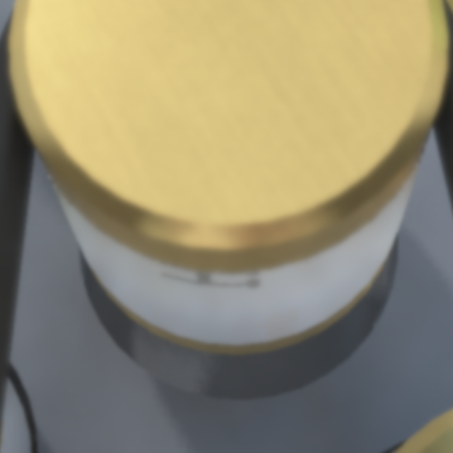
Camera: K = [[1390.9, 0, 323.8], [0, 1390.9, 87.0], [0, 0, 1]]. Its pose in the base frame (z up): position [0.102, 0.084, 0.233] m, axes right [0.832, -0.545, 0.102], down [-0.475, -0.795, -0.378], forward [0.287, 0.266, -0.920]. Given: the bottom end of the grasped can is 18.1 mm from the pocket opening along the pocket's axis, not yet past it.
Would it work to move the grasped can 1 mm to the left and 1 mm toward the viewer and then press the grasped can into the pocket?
Not yet. That move goes the wrong way. Tilt the grasped can's top 3.3° to the right, pivoting on its lower end. Shift the grasped can 1 mm to the right and 1 mm toward the viewer. Then push it straight in.

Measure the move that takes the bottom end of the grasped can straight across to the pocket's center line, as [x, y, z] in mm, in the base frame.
[0.3, -1.8, 0.0]

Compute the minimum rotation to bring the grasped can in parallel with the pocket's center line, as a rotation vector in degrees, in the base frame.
[1, 3, 0]

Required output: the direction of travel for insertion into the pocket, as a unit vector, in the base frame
[0.00, 0.00, -1.00]

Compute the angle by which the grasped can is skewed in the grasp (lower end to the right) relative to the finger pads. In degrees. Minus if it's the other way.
-0.1
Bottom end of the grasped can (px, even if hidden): x=238, y=195
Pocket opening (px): x=240, y=238
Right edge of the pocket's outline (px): x=397, y=262
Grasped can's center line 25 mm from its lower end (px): x=235, y=138
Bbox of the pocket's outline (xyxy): [80, 92, 397, 399]
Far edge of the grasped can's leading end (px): x=259, y=61
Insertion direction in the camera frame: [-0.10, 0.38, 0.92]
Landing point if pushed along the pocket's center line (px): x=233, y=230
